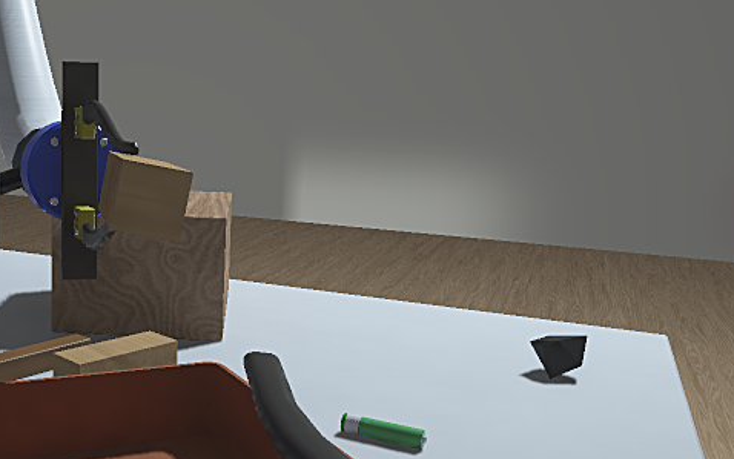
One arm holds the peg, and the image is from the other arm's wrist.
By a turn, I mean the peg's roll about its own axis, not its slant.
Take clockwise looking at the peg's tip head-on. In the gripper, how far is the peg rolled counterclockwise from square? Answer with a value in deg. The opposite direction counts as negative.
-10
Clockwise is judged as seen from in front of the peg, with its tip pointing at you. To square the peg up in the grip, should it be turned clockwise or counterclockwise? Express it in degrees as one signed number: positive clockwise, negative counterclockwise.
-10
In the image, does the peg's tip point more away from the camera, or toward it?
toward
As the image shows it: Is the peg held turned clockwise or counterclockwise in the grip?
clockwise
